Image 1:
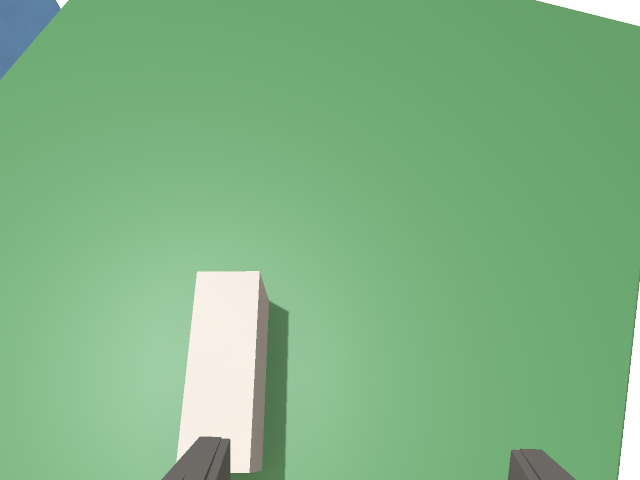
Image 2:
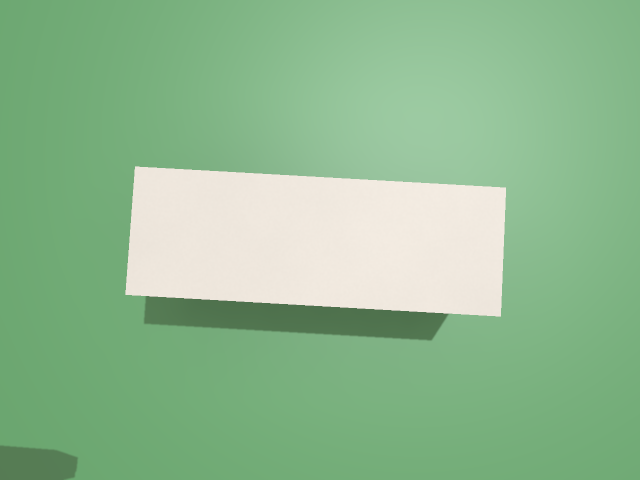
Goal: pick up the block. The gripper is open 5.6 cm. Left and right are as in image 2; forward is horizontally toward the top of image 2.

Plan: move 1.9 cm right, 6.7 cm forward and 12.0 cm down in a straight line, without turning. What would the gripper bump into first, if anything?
Nothing
